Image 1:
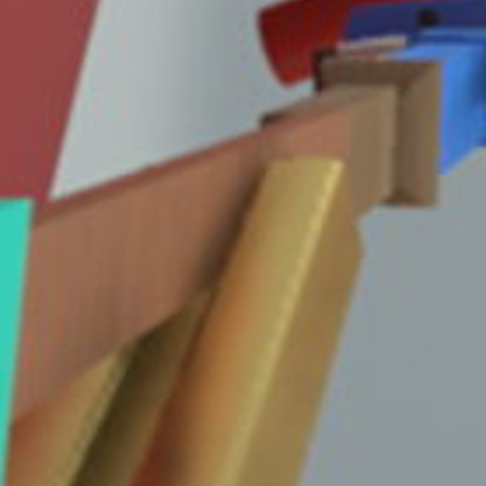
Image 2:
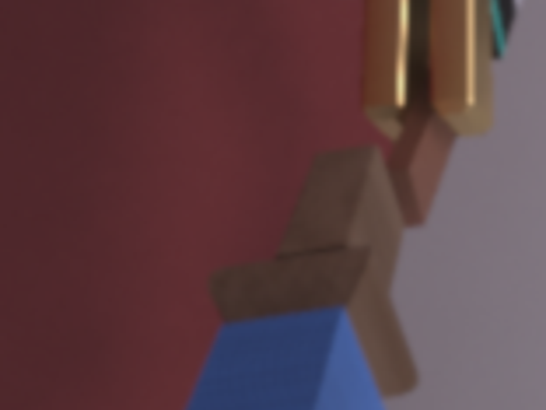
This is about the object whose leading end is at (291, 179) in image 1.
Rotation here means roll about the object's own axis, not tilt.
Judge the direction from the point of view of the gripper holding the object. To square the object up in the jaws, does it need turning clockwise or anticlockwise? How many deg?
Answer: 5.4° clockwise
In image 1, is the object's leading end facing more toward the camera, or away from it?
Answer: toward
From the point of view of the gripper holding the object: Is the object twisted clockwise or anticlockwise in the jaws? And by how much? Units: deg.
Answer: 5.4° anticlockwise
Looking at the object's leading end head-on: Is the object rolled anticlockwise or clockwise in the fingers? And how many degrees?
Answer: 5.4° clockwise
